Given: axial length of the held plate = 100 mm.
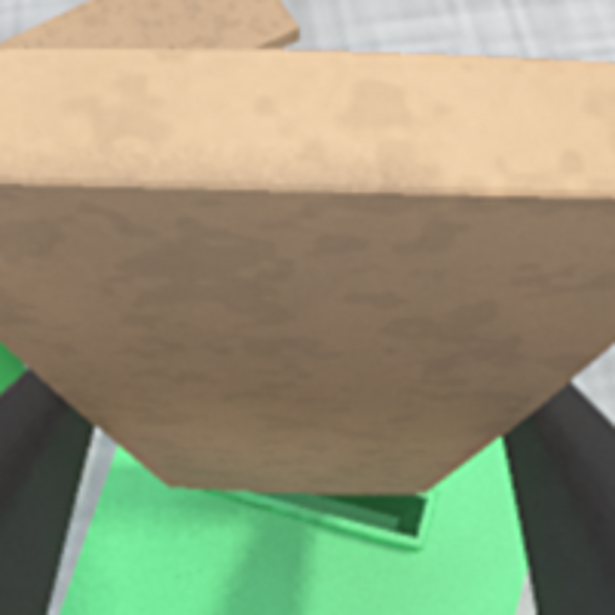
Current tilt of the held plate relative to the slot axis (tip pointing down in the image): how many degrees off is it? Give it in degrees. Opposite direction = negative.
0.0
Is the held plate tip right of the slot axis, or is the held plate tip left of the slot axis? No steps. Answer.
left
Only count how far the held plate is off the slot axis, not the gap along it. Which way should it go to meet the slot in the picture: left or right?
Right
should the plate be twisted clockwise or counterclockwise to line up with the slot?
clockwise
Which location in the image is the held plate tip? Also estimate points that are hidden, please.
[297, 472]
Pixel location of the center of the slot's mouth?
[306, 486]
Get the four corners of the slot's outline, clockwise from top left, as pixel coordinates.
[197, 431], [428, 497], [417, 538], [184, 471]
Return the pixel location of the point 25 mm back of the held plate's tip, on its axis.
[298, 445]
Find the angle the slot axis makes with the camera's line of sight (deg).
6.4
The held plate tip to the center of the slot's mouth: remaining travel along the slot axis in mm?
Unclear when looking along the axis: roughly 1 to 16 mm. A look from the side would help.
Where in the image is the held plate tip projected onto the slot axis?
[306, 479]
